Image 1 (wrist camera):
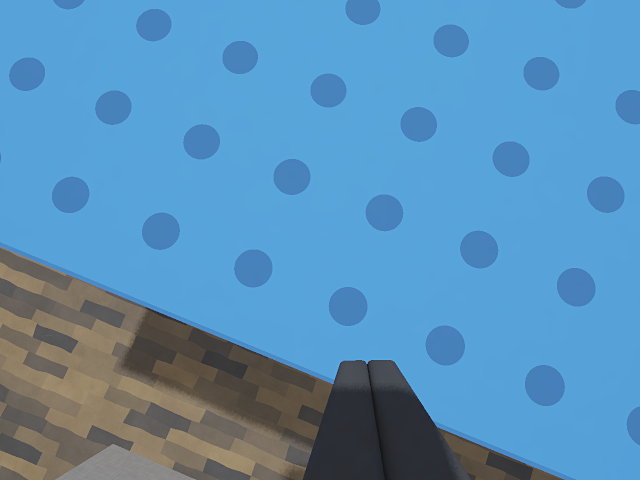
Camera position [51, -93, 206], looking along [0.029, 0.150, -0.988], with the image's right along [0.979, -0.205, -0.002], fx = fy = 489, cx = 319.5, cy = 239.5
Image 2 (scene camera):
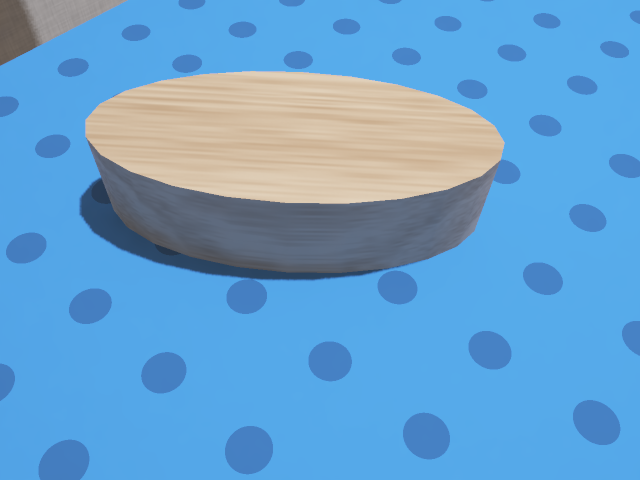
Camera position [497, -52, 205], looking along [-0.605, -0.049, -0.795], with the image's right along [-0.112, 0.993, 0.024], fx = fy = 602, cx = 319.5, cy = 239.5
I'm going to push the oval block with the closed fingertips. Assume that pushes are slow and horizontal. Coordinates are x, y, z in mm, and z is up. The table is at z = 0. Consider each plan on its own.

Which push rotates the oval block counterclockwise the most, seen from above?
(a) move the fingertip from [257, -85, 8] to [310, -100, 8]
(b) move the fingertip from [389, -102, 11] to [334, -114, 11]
(a)
